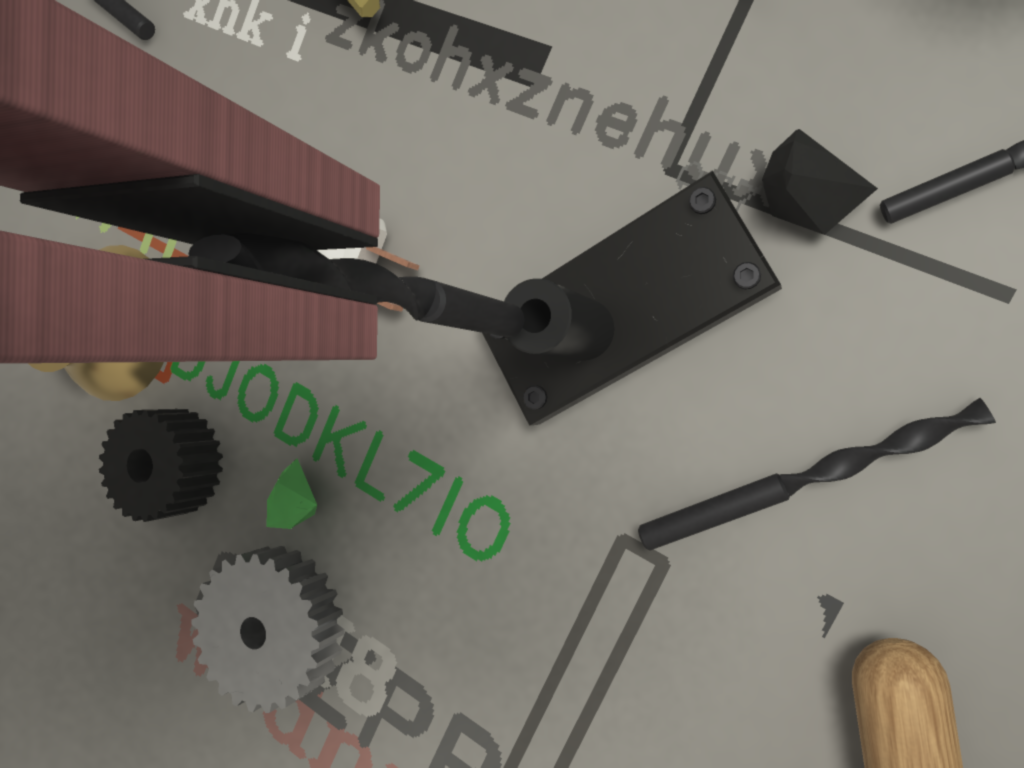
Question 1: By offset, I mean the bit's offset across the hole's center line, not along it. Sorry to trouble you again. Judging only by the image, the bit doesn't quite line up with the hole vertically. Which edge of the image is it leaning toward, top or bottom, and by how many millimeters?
Bottom, 2 mm
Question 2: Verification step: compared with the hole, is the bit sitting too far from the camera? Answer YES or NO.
YES
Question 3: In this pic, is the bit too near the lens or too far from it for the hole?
Too far
